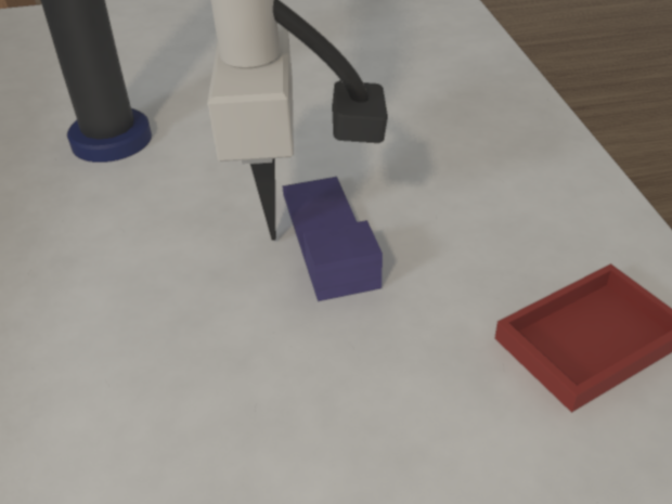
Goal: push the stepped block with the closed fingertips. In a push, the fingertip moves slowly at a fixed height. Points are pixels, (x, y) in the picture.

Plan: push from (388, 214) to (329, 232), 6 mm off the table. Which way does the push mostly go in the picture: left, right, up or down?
left

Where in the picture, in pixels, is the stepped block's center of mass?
(334, 242)

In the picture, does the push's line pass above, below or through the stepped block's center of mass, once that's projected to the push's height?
Above it

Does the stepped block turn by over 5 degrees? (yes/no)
yes
